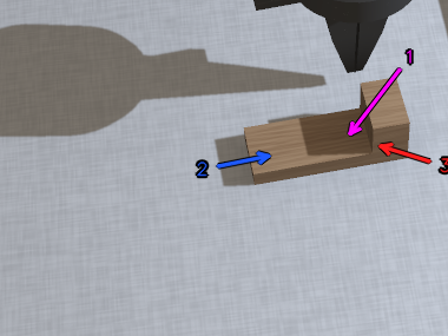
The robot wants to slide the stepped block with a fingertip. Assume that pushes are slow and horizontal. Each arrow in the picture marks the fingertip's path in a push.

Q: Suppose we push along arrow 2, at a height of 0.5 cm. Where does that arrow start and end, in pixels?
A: From [218, 166] to [268, 156]

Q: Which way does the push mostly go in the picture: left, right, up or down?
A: right

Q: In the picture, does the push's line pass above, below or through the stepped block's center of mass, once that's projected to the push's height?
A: Through it

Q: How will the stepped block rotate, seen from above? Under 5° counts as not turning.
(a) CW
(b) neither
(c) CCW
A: b
